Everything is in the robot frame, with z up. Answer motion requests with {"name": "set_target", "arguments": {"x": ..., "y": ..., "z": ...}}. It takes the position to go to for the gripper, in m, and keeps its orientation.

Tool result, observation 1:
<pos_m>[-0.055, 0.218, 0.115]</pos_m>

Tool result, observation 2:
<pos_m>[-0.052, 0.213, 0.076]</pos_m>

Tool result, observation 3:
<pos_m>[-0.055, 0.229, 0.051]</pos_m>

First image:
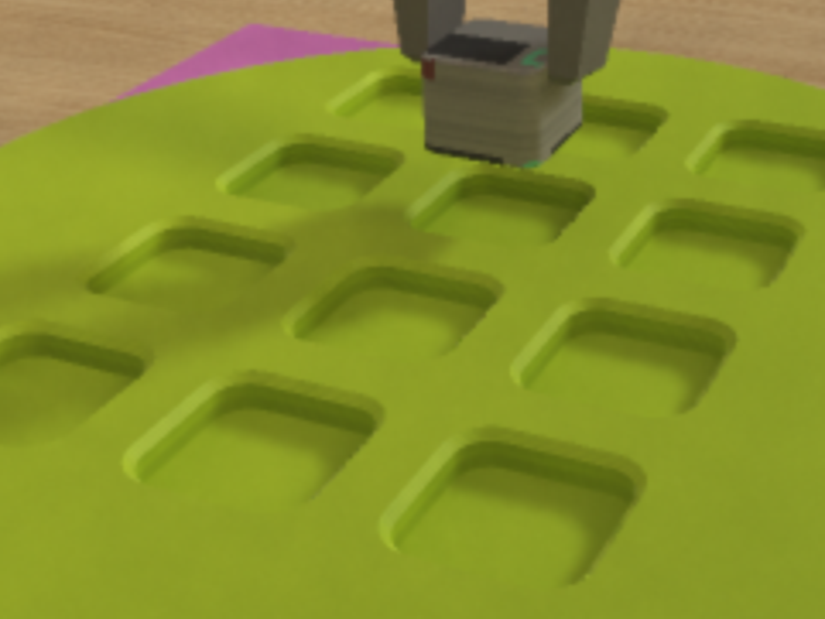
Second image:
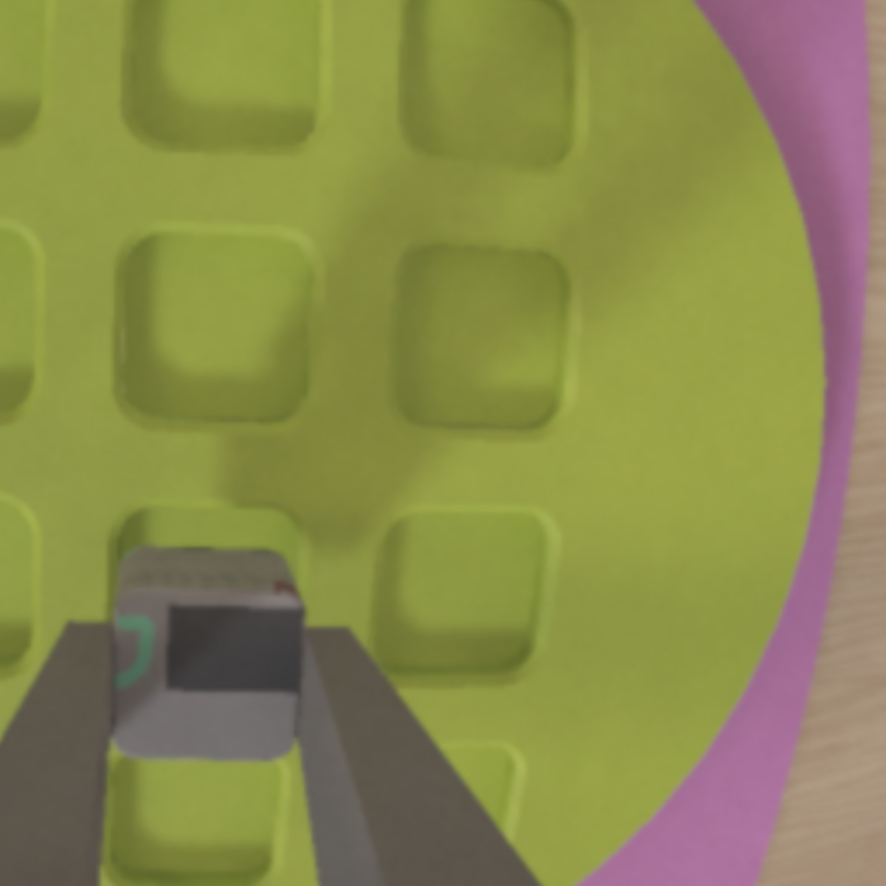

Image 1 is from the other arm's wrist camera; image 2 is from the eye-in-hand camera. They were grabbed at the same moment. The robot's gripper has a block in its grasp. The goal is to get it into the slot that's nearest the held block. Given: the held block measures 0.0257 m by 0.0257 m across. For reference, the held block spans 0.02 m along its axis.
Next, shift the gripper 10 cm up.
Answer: {"name": "set_target", "arguments": {"x": -0.055, "y": 0.229, "z": 0.151}}
